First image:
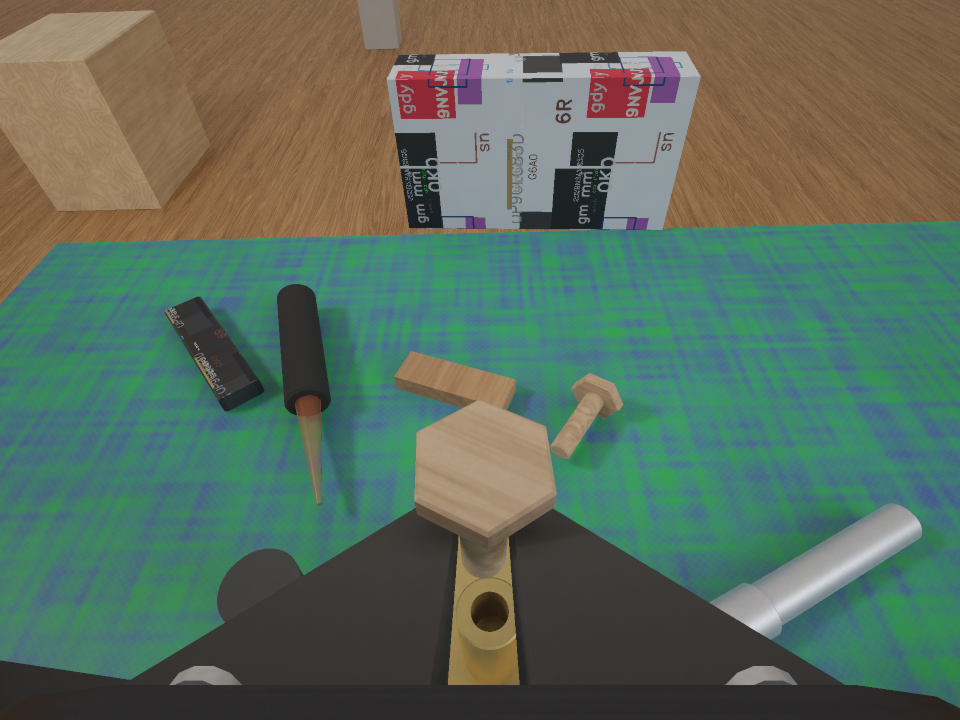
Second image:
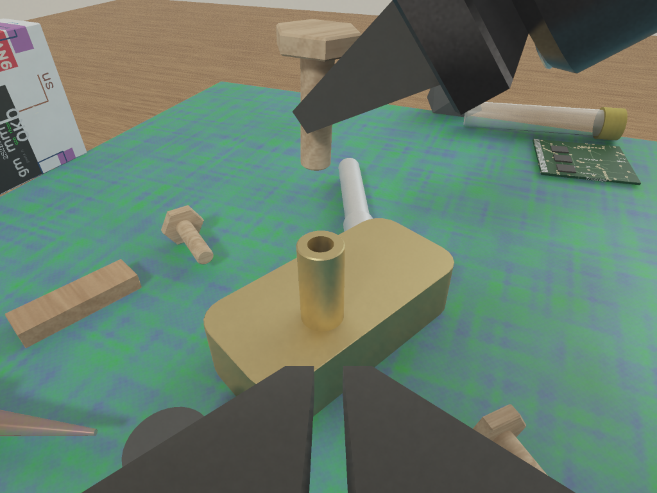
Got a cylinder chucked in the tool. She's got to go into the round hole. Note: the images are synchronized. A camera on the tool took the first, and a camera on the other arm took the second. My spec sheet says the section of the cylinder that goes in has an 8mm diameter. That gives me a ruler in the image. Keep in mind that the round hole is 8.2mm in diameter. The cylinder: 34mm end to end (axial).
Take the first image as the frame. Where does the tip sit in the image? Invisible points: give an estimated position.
(483, 556)

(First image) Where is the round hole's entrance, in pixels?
(489, 611)

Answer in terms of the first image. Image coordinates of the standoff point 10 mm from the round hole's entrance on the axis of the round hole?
(488, 594)

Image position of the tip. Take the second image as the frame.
(315, 164)

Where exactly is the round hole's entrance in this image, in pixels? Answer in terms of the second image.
(320, 244)

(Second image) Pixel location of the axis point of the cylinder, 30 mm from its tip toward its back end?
(317, 44)

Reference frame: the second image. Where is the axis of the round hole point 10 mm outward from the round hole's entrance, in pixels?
(319, 216)

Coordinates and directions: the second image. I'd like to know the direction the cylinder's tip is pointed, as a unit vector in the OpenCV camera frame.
[-0.03, 0.80, 0.60]

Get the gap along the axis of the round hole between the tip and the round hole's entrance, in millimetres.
27 mm

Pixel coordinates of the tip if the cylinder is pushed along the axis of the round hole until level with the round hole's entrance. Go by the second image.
(318, 244)

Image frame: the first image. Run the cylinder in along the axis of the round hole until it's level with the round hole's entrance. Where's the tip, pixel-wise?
(487, 608)

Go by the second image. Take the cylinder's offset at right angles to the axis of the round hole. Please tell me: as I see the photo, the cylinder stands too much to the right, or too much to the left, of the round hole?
Too much to the left

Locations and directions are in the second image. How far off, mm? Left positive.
1 mm

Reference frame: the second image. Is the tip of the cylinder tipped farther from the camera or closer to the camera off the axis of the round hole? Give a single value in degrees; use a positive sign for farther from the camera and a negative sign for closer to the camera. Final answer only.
-1

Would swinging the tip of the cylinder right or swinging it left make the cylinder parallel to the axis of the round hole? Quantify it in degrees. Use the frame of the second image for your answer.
right, 3°

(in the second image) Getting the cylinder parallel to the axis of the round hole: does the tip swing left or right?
right

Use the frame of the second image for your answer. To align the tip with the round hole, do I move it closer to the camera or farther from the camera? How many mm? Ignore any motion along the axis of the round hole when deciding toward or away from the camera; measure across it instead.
0 mm

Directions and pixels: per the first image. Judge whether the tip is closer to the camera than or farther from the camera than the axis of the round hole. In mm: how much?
farther, 1 mm

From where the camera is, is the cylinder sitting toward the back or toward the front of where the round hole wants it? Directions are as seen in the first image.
back
